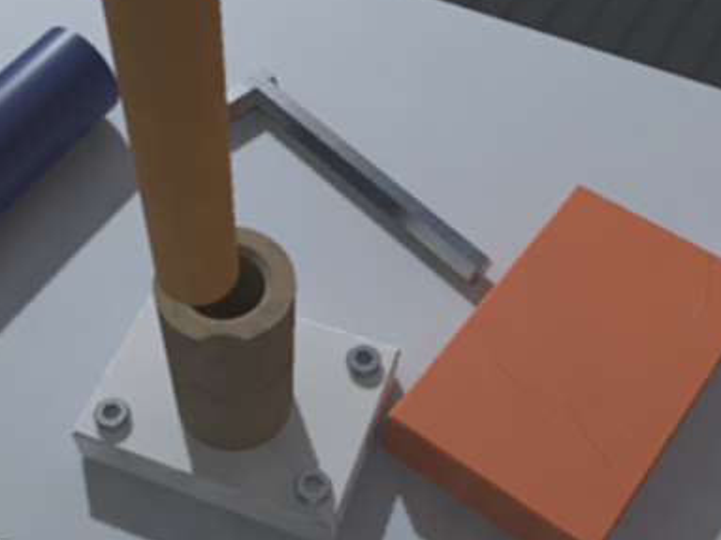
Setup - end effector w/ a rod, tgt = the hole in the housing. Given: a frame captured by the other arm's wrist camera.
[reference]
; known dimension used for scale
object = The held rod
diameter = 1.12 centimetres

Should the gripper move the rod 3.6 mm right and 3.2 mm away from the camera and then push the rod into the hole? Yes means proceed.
Yes. It's already straight, so go ahead.

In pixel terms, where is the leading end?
(196, 271)

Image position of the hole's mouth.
(224, 281)

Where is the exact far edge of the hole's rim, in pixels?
(220, 248)

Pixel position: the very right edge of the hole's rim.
(265, 277)

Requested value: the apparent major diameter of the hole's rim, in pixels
83 px

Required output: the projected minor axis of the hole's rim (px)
67 px

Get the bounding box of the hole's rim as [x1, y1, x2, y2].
[182, 248, 265, 316]

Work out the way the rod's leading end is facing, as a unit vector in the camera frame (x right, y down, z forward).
[0.02, 0.51, 0.86]

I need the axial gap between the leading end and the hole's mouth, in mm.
7.4 mm

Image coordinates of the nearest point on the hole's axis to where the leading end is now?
(221, 249)

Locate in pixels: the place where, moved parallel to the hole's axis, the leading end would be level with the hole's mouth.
(201, 302)
